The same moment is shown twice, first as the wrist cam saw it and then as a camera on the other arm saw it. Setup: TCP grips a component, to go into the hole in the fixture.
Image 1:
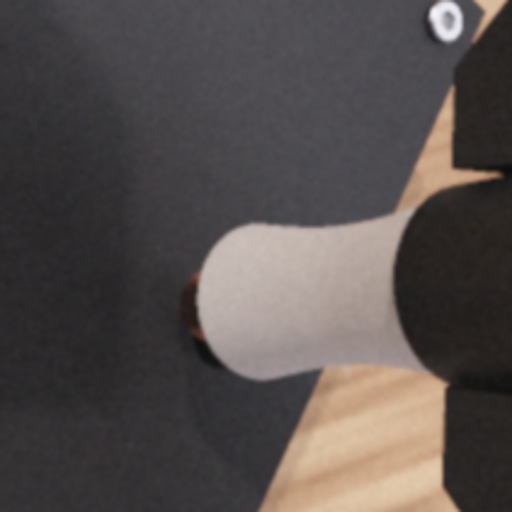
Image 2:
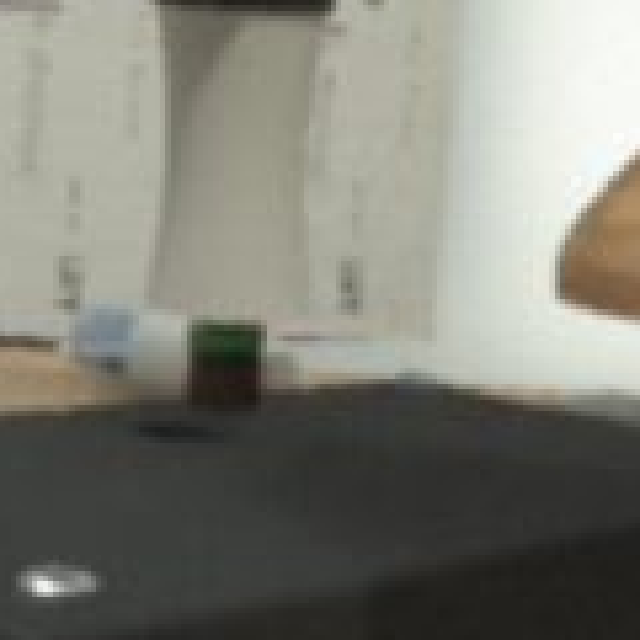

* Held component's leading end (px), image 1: (206, 305)
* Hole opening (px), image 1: (223, 332)
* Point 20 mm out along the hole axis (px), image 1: (369, 346)
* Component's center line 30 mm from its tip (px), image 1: (453, 287)
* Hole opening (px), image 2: (179, 432)
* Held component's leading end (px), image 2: (223, 404)
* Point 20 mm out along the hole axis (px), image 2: (196, 187)
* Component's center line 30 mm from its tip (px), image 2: (241, 25)
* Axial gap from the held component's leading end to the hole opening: 3 mm
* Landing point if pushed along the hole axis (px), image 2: (220, 444)
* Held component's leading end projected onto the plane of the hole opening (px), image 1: (186, 304)
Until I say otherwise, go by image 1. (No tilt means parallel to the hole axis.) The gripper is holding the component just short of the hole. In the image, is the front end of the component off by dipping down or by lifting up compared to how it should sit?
down
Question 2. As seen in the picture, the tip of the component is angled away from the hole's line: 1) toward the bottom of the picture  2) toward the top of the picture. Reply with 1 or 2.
1
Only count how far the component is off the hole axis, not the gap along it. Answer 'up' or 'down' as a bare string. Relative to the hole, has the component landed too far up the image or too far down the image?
up
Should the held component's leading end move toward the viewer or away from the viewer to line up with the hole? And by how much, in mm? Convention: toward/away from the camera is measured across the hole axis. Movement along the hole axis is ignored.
Away, 4 mm
